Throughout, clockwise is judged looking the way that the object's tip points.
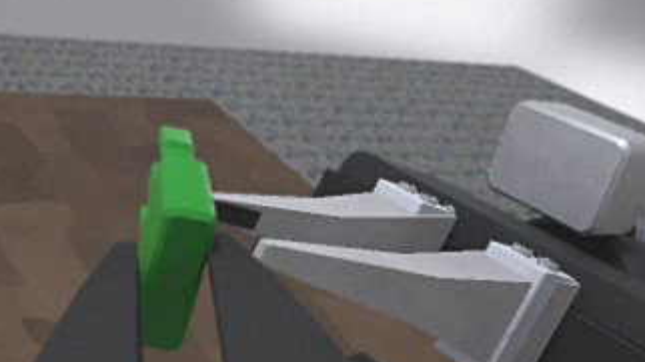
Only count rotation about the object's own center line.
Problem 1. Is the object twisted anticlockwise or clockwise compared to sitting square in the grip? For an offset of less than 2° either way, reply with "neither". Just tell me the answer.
clockwise
